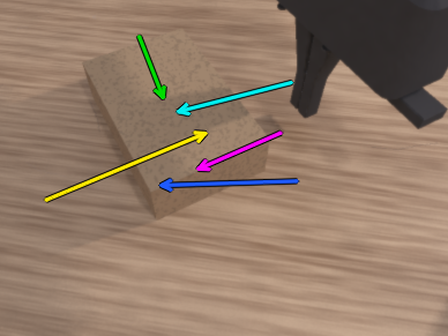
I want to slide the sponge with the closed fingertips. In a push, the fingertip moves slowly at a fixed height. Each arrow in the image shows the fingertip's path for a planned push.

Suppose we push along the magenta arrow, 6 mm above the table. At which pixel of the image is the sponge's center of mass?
(170, 115)

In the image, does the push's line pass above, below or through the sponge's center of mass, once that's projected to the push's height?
Below it

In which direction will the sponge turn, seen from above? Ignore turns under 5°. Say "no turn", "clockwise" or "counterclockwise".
clockwise
